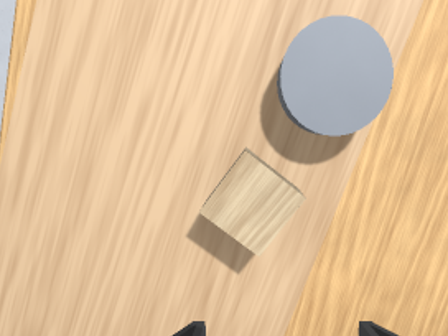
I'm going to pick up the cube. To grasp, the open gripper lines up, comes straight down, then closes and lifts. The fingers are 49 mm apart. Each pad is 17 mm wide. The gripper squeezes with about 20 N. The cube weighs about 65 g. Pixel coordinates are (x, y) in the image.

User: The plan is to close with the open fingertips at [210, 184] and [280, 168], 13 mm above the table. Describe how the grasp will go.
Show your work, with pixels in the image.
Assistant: Way in: a finger hits the cube at [209, 204].
Answer: A finger hits the cube on the way in.
